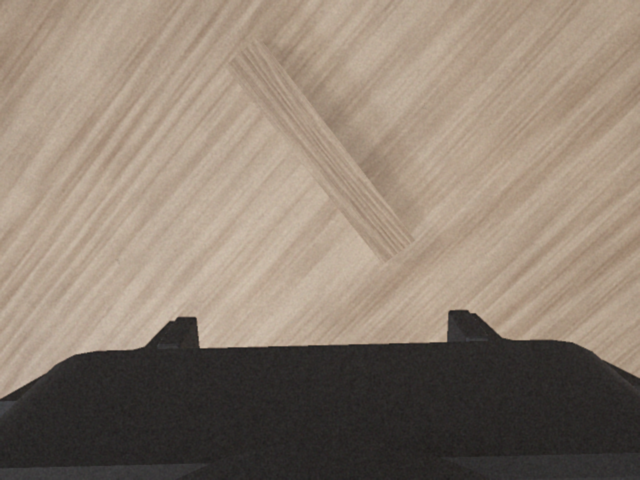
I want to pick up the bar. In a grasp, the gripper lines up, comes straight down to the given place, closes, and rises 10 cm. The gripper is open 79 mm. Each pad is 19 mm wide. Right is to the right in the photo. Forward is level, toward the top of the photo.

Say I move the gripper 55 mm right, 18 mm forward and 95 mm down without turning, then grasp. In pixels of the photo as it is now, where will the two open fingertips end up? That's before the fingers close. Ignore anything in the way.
[352, 225] and [508, 221]

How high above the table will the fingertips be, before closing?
6 mm

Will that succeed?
No.
